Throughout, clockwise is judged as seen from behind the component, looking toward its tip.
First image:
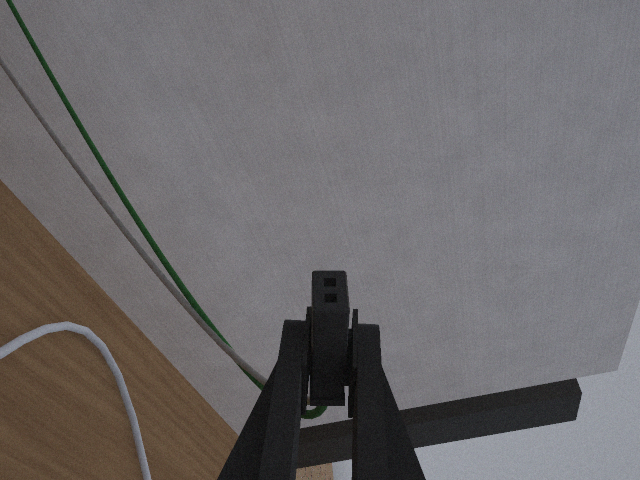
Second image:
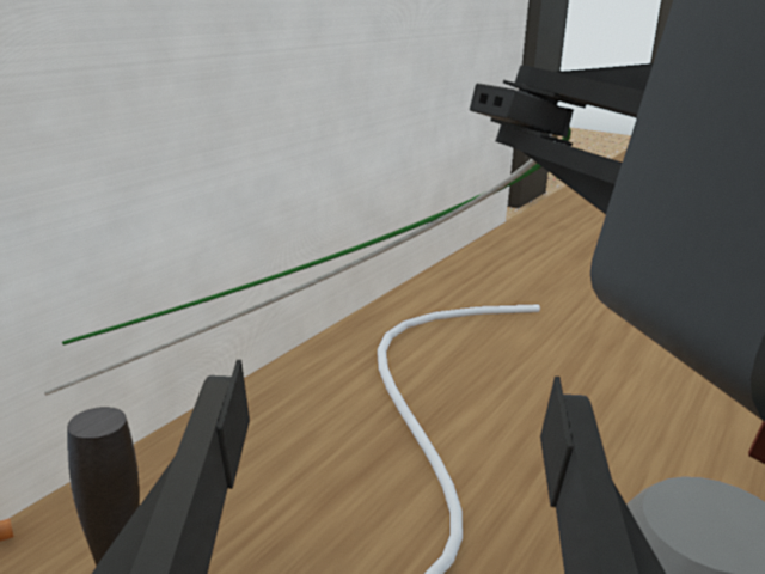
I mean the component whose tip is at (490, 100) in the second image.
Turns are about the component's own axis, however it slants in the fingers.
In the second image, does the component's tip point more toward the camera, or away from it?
Toward
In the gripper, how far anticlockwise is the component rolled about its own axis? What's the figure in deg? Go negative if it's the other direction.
-5
